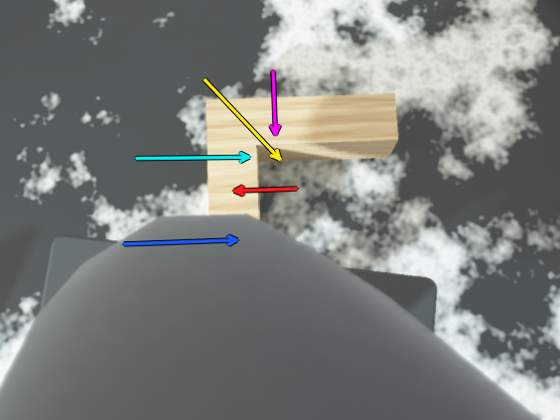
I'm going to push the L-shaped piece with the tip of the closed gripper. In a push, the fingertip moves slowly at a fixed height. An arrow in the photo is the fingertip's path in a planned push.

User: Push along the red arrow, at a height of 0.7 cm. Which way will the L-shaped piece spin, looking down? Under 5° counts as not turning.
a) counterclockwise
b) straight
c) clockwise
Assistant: c
